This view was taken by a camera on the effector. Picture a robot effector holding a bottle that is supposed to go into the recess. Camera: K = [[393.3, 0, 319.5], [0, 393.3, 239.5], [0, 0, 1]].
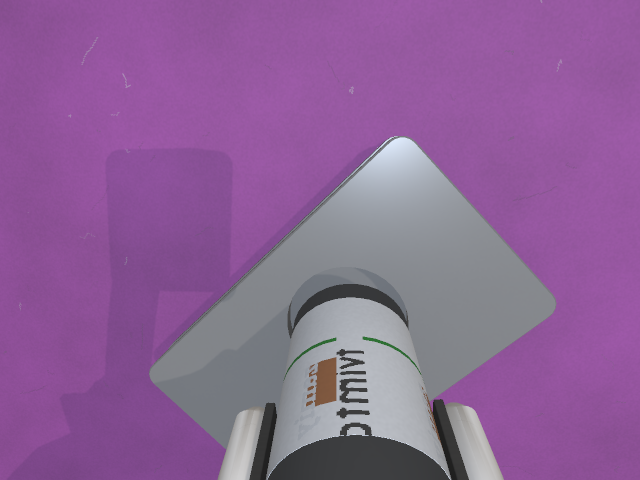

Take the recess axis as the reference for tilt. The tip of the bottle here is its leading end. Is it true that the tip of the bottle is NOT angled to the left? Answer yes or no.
no

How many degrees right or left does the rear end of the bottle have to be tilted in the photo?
4° left.

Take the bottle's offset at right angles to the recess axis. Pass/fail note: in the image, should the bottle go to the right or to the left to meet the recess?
To the left

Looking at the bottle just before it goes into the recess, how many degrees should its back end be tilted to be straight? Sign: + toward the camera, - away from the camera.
+8°
